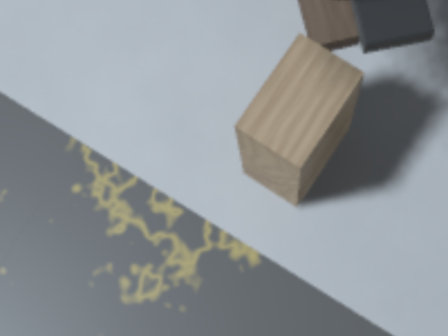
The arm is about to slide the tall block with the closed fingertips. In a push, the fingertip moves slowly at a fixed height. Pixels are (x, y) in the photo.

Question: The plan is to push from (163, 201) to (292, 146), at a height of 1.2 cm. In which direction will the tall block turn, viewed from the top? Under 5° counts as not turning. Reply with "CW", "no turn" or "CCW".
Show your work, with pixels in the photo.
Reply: In the photo, it goes mostly right.
The center of mass is at (298, 128). Projected to the push's height, it's at (296, 145).
The push's line passes through the center of mass.
Pushing right, through the center of mass, slides it with almost no turn.
Answer: no turn
